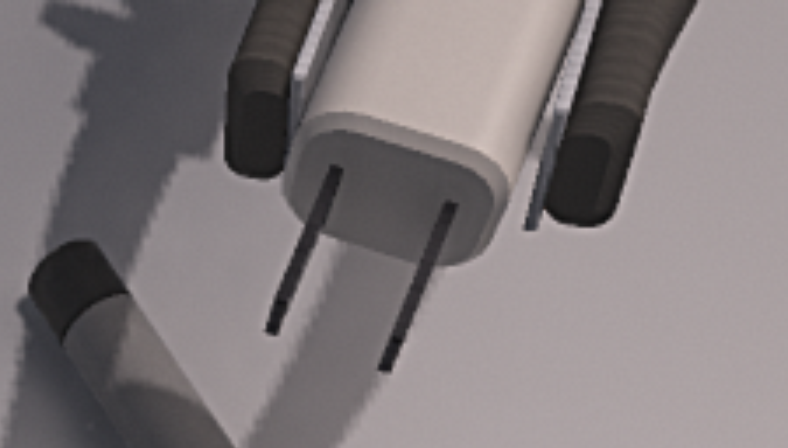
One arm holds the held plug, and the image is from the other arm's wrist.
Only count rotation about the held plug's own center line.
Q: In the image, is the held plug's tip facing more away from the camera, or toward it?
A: Toward
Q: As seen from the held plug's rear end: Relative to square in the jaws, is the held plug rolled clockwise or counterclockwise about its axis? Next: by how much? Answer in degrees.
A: Counterclockwise, 8 degrees
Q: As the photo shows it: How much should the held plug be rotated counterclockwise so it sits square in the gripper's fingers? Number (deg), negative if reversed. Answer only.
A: 8
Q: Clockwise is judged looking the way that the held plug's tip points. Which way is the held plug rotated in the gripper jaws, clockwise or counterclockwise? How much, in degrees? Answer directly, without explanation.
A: Counterclockwise, 8 degrees
